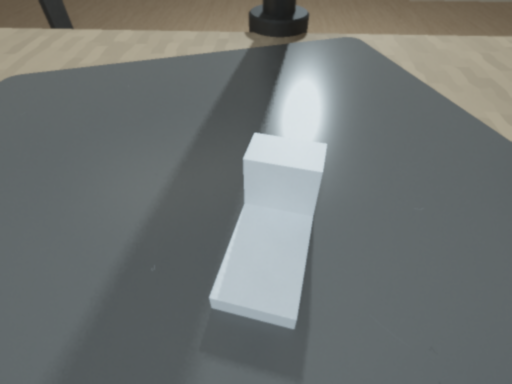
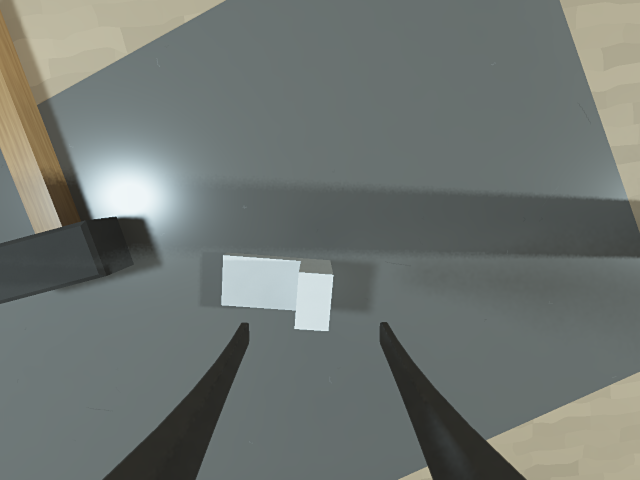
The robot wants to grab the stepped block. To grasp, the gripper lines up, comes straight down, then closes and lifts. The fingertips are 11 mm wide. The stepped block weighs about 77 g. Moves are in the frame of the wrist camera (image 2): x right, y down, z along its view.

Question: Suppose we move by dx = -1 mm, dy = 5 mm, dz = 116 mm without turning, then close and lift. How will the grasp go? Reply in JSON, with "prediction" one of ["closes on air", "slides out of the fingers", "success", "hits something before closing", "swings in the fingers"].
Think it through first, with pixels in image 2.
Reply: Open fingertips: [278, 297] and [352, 297]
Their height above the table: 19 mm
Way in: clear.
The fingers overlap it by 30 mm from their tips.
Width at the pads: 25 mm
Once gripped, the pads press on it head-on.
Weight: about 77 g
Center of mass: [293, 287], 18 mm horizontally from the middle of where it's gripped
The pads can hold that.
Answer: {"prediction": "success"}

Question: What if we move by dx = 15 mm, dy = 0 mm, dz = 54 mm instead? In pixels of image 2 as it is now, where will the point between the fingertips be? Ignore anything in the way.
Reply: [338, 307]

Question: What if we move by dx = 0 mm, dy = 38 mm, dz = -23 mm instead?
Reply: [313, 442]

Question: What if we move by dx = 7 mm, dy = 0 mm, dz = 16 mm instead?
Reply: [328, 322]

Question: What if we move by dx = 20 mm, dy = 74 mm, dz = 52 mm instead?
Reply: [347, 425]
